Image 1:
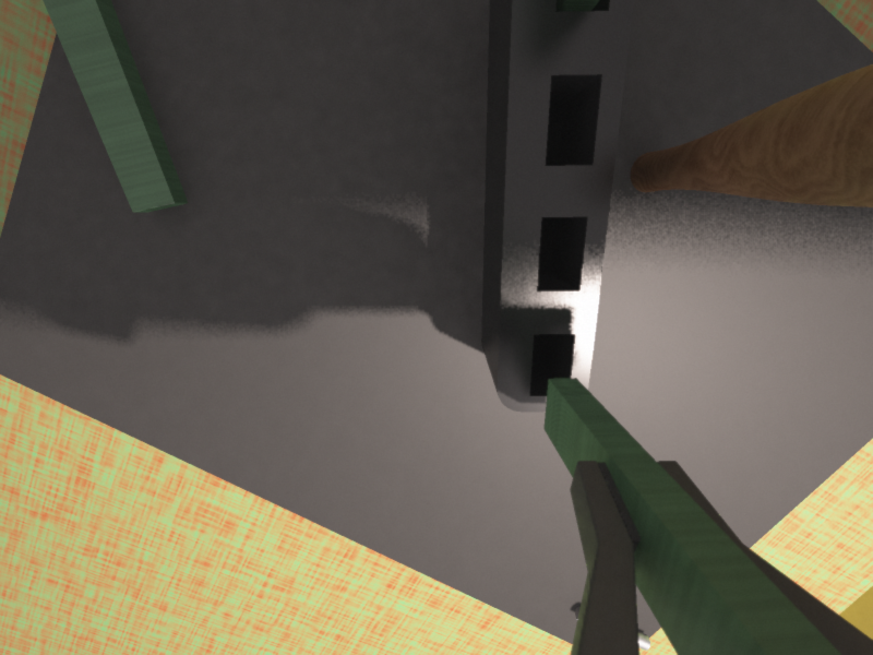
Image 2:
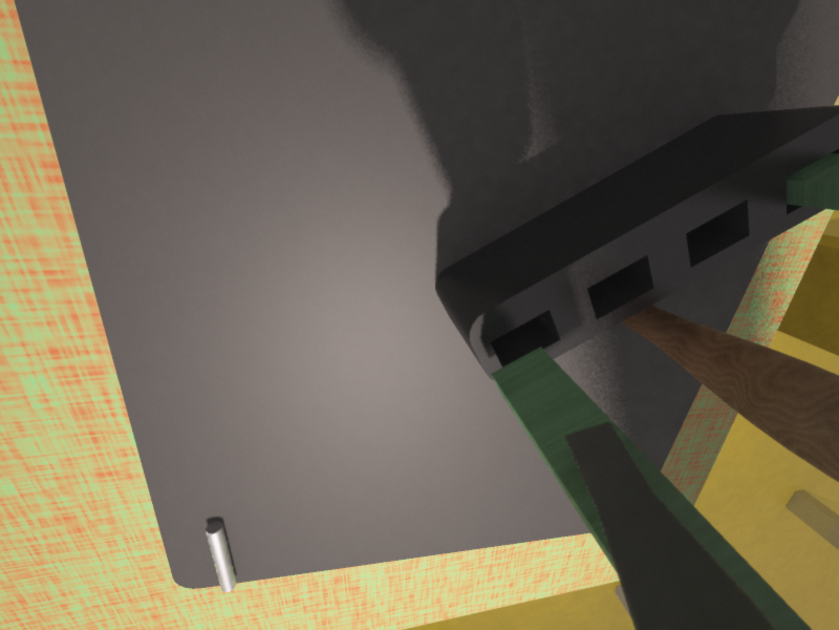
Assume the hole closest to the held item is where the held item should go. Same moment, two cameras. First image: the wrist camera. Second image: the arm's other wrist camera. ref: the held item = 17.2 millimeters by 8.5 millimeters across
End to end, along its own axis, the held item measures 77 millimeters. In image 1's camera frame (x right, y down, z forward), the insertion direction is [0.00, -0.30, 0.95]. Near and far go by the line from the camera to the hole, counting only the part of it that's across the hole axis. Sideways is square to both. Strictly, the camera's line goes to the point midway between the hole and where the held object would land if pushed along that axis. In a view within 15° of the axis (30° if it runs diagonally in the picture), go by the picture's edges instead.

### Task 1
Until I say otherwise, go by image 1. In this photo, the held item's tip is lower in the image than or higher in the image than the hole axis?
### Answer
Lower

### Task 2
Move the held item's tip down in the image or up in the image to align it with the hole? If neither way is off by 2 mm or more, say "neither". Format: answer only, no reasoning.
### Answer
Up

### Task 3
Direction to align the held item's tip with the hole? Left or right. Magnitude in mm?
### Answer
0 mm

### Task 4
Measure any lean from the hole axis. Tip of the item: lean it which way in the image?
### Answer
Right

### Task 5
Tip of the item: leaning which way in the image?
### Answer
Left
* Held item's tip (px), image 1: [559, 403]
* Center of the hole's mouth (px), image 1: [552, 366]
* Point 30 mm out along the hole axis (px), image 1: [586, 413]
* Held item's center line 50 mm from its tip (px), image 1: [660, 538]
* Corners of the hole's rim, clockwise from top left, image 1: [533, 334], [575, 333], [569, 396], [529, 396]
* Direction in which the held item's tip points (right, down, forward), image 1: [-0.06, -0.30, 0.95]
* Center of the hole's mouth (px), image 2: [526, 341]
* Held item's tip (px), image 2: [519, 369]
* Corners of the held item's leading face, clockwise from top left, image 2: [490, 373], [540, 346], [547, 365], [499, 391]
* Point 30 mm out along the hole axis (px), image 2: [578, 395]
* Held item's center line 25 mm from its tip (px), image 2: [565, 427]
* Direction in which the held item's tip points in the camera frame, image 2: [-0.22, -0.45, 0.86]
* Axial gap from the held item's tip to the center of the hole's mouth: 11 mm
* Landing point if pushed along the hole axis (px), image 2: [505, 351]
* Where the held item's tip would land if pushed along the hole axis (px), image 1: [549, 387]
